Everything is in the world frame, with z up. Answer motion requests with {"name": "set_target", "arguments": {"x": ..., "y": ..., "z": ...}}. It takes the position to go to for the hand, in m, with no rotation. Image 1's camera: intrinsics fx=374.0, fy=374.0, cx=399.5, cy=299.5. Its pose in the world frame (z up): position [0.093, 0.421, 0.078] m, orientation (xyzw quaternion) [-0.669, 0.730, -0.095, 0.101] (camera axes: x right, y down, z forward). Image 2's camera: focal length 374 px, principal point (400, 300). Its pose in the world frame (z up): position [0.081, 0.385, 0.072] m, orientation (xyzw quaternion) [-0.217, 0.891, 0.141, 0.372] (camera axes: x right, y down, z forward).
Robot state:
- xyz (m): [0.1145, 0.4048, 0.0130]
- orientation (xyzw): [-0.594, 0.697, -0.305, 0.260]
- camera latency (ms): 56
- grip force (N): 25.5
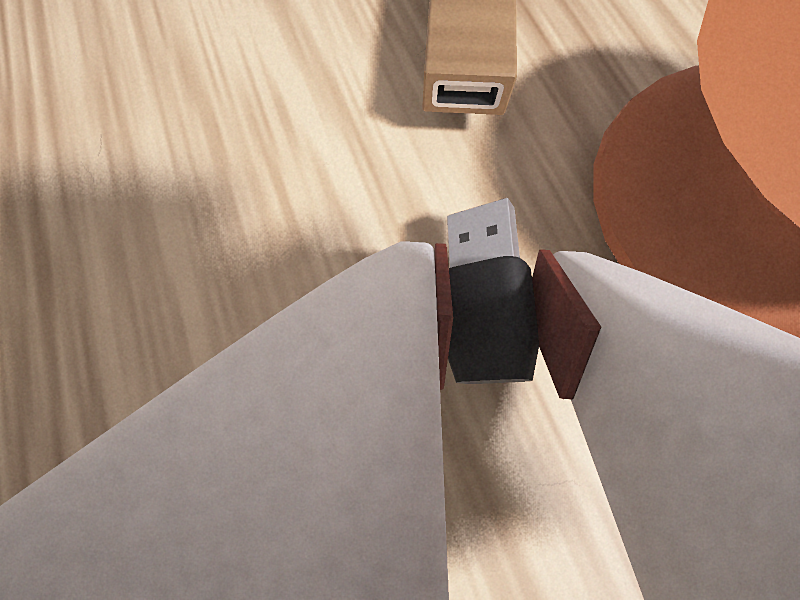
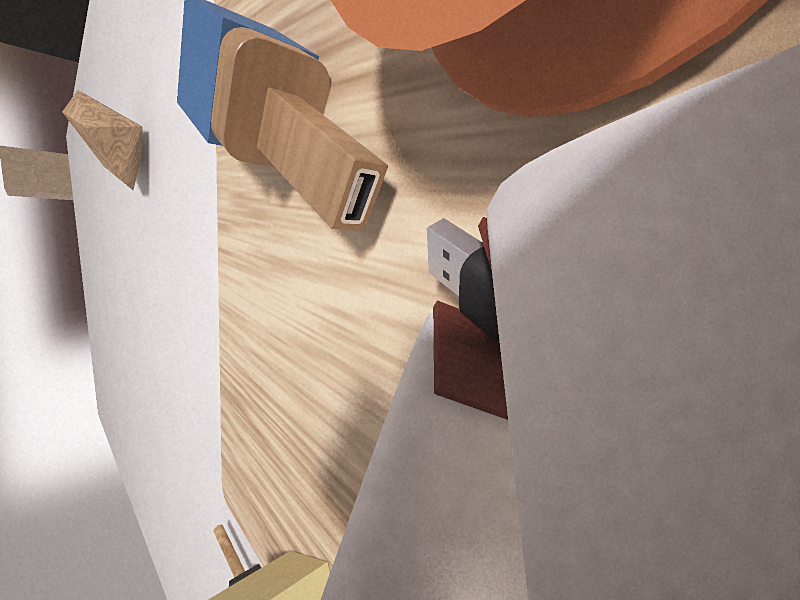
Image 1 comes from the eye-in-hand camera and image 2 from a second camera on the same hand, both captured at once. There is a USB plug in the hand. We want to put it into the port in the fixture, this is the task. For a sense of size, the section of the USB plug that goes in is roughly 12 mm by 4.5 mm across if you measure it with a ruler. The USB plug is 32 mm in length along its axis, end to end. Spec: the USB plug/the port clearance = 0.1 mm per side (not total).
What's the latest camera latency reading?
56 ms

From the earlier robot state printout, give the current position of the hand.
[0.1145, 0.4048, 0.0130]

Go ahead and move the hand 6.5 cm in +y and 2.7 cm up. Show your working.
Now at [0.1145, 0.4048, 0.0130]
Move by [0.0000, 0.0650, 0.0270]
x: 0.1145 + 0.0000 = 0.1145
y: 0.4048 + 0.0650 = 0.4698
z: 0.0130 + 0.0270 = 0.0400
So: {"name": "set_target", "arguments": {"x": 0.1145, "y": 0.4698, "z": 0.0400}}
